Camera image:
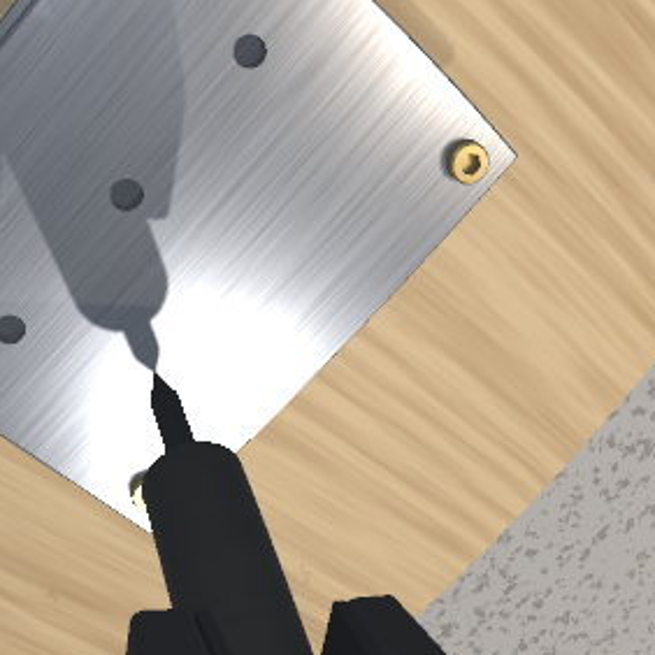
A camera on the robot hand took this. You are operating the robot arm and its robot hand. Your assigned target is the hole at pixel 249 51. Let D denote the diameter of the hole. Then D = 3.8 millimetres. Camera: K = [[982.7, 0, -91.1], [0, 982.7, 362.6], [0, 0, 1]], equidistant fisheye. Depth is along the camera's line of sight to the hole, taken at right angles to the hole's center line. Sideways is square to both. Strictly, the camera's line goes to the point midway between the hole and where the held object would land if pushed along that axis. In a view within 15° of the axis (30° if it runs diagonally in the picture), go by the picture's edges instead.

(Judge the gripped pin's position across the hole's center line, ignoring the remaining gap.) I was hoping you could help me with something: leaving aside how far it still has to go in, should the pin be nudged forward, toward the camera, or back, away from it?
forward

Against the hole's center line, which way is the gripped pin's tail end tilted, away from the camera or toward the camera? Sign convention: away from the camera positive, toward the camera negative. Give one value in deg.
7

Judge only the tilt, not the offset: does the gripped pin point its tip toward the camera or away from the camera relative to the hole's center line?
Toward

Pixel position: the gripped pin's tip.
(155, 374)

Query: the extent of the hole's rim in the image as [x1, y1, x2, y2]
[232, 34, 266, 68]

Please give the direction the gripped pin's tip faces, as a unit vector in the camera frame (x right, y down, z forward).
[0.00, -0.56, 0.83]

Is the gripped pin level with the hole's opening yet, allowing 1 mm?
Yes

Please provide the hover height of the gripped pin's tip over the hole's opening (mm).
0.2 mm

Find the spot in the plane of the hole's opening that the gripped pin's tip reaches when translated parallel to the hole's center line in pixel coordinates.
(155, 373)
